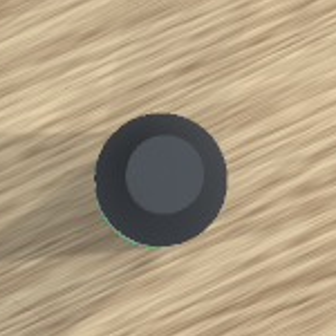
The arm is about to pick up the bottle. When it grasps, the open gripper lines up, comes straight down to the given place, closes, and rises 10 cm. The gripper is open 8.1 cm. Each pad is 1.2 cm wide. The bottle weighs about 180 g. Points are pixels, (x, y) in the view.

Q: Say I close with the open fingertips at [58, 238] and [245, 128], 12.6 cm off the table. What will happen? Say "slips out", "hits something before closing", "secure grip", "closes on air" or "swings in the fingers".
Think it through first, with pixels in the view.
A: Way in: clear.
The fingers overlap it by 2.3 cm from their tips.
Width at the pads: 2.7 cm
Once gripped, the pads press on it head-on.
Weight: about 180 g
Center of mass: [157, 183], 0.0 cm horizontally from the middle of where it's gripped
The pads can hold that.
Answer: secure grip
